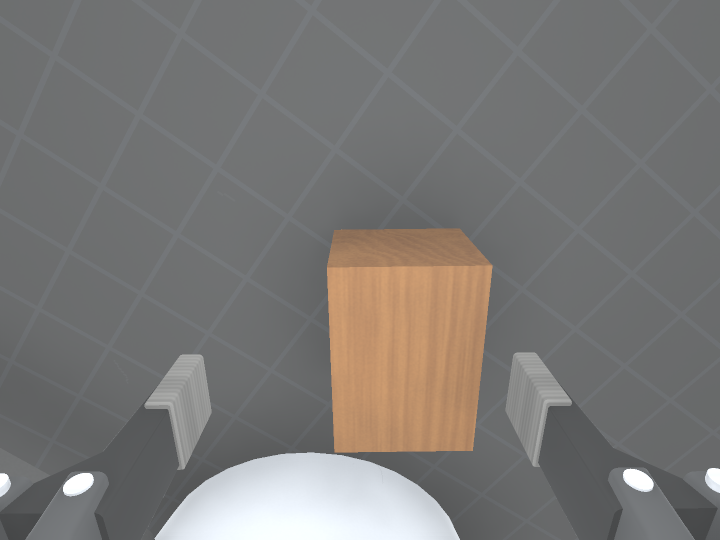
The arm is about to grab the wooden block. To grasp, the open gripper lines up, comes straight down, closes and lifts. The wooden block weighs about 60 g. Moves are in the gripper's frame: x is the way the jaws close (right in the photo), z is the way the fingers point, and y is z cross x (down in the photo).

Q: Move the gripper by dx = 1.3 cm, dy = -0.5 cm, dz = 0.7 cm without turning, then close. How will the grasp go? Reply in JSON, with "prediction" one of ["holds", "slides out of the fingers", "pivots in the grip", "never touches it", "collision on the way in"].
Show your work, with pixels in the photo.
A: Open fingertips: (256, 355) and (544, 353)
Their height above the table: 3.2 cm
Way in: clear.
The fingers overlap it by 0.6 cm from their tips.
Width at the pads: 4.2 cm
Once gripped, the pads press on it head-on.
Weight: about 60 g
Center of mass: (400, 334), 0.1 cm horizontally from the middle of where it's gripped
The pads can hold that.
Answer: {"prediction": "holds"}
